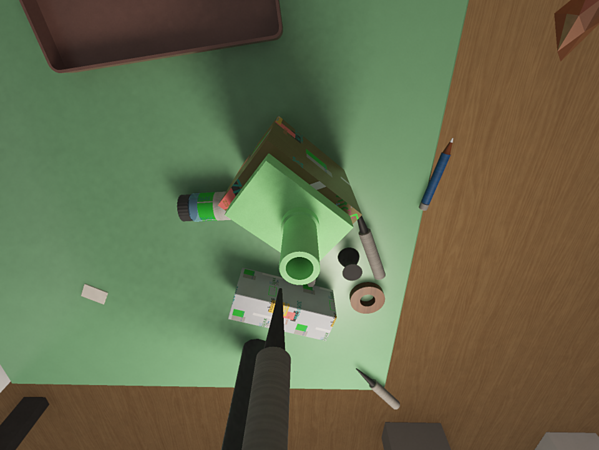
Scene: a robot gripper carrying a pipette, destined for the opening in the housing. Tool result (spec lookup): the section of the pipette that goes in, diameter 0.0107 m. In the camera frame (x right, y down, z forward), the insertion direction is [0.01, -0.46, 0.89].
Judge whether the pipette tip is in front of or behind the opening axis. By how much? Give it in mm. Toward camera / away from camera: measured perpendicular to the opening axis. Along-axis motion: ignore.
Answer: 11.9 mm behind
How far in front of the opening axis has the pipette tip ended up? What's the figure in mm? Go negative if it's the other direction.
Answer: -11.9
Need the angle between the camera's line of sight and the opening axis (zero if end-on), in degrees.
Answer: 35
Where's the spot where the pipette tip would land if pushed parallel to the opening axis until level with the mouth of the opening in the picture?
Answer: (281, 283)
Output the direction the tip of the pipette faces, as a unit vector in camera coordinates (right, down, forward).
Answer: [0.01, -0.46, 0.89]
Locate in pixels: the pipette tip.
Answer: (280, 289)
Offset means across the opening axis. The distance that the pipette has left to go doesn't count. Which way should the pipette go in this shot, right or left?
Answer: It should go right.
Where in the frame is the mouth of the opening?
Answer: (299, 268)
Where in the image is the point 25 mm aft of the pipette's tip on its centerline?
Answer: (277, 320)
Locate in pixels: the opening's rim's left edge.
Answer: (285, 267)
